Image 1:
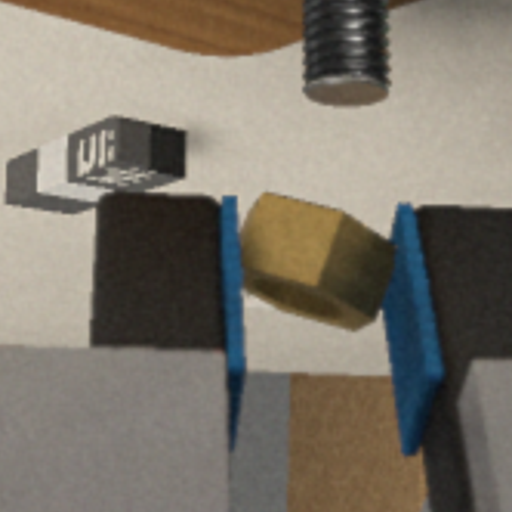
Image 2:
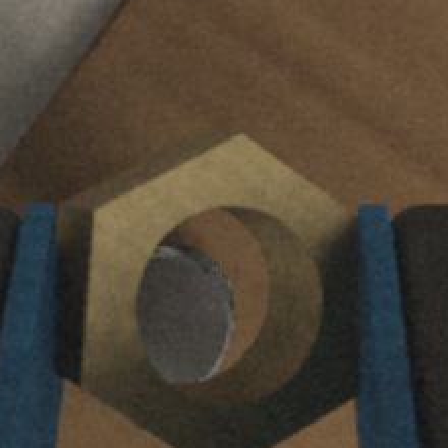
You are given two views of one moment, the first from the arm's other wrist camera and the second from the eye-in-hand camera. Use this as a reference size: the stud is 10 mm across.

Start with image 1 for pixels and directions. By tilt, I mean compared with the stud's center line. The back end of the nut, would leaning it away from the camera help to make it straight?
Yes
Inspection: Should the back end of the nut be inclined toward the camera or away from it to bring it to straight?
The back end should be inclined 5° away from the camera.
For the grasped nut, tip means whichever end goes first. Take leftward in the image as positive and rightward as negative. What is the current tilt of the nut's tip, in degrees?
-19°
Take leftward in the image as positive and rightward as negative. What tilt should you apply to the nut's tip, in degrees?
19°
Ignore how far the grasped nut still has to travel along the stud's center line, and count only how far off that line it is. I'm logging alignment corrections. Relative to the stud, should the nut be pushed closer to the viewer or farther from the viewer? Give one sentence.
It should be pushed closer to the viewer.
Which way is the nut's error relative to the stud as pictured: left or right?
Left
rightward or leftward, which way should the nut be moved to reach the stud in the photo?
rightward
